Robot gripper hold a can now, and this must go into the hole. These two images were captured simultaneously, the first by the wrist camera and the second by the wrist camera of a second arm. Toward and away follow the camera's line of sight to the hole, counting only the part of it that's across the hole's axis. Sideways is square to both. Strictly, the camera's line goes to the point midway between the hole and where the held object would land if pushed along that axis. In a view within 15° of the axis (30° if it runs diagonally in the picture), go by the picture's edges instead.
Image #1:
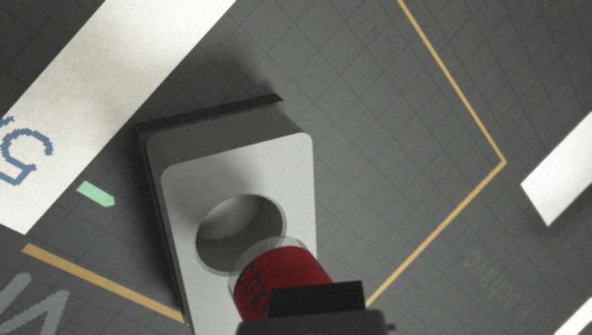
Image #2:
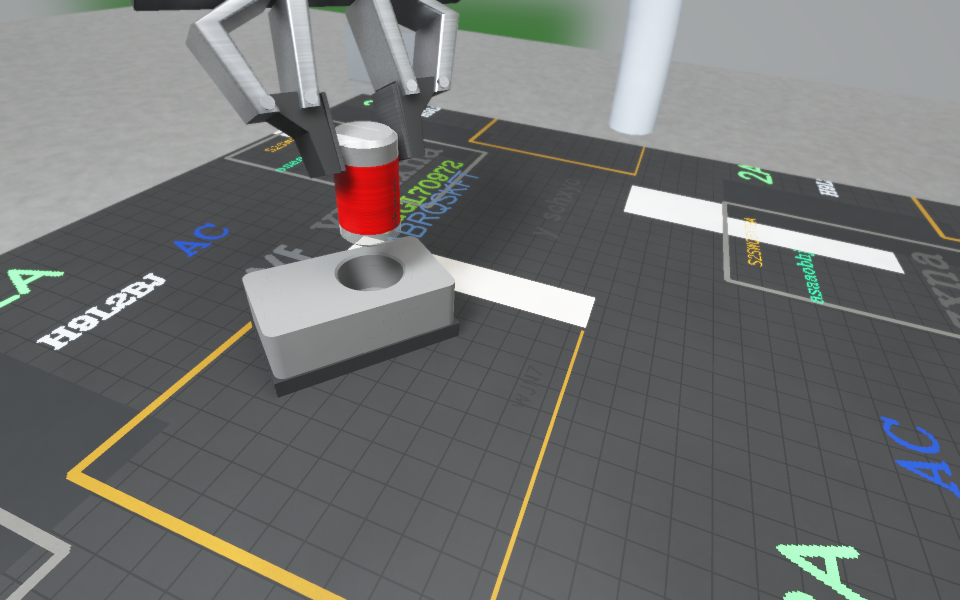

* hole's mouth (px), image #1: x=241, y=236
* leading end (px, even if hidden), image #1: x=268, y=269
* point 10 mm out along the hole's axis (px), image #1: x=251, y=253
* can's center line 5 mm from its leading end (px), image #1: x=274, y=279
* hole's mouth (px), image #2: x=370, y=270
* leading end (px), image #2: x=371, y=233
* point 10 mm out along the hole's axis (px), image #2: x=369, y=252
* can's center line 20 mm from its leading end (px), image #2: x=368, y=192
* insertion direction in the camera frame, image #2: [-0.07, 0.79, 0.61]
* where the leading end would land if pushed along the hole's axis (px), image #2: x=374, y=271
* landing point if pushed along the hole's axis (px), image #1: x=245, y=232

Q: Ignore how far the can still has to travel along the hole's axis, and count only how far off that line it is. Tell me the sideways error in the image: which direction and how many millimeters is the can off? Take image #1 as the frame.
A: Right, 1.7 mm

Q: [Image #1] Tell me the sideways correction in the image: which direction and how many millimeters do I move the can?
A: Left, 1.7 mm

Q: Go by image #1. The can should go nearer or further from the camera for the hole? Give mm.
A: Further, 0.8 mm.

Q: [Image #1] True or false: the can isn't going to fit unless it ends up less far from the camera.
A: False

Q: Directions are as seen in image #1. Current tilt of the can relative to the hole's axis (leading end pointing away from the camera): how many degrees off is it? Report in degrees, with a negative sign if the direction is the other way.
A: 0

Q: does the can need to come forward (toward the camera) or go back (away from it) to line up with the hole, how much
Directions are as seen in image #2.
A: back, 0.9 mm

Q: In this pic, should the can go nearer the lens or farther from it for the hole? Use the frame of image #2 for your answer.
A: Farther
